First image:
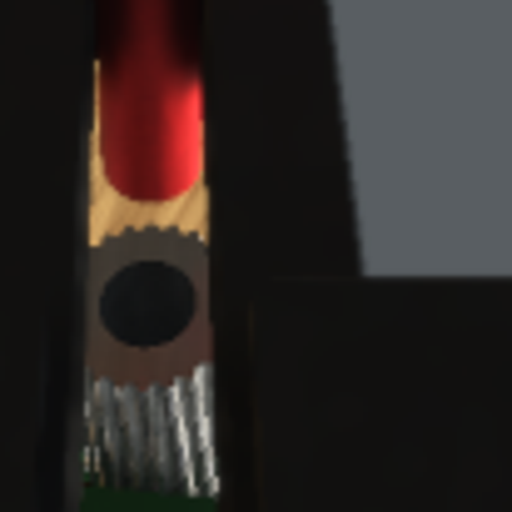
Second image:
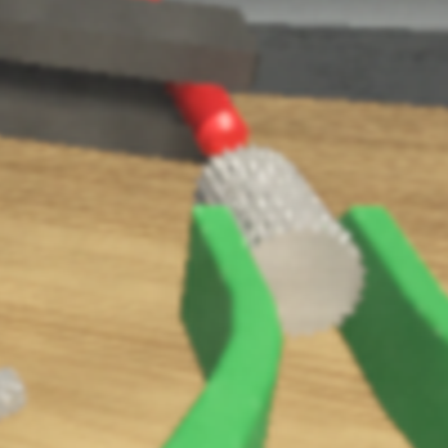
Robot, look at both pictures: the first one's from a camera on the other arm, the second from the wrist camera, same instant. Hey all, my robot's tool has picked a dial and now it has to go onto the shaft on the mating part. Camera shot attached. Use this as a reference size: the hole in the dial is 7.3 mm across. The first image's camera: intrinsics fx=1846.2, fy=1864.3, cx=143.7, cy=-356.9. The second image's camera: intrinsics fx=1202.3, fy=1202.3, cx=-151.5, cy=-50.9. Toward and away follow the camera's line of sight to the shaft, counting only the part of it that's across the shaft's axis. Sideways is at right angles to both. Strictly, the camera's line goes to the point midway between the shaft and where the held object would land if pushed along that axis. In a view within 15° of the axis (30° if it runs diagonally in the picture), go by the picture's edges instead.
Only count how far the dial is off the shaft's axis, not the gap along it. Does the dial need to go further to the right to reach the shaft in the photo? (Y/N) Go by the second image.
Y
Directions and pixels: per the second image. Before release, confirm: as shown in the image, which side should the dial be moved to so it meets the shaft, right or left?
Right
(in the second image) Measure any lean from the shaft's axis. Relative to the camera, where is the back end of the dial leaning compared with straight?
Toward the camera
